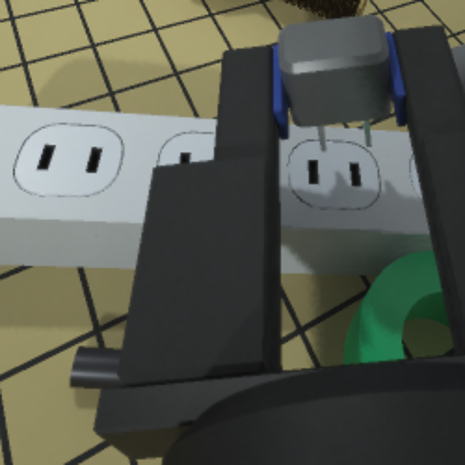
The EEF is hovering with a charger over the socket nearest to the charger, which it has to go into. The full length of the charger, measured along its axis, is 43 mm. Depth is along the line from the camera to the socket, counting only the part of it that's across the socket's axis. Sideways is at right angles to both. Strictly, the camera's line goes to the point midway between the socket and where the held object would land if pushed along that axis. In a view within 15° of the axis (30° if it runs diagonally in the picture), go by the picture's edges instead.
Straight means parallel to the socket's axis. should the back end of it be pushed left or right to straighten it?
right
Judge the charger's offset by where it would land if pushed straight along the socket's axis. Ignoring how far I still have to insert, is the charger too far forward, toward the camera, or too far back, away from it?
It's too far back.
